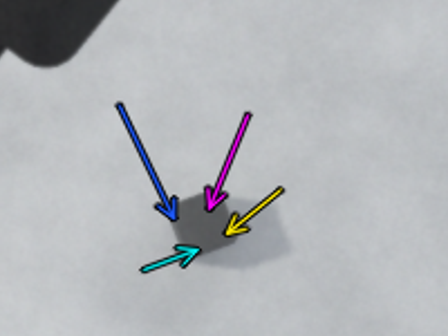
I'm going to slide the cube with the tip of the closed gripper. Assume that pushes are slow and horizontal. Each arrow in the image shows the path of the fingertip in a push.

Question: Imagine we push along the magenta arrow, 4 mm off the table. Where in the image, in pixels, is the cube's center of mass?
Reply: [201, 224]

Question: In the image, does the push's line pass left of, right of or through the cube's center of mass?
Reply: Through it

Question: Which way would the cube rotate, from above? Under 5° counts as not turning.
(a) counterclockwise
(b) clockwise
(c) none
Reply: c
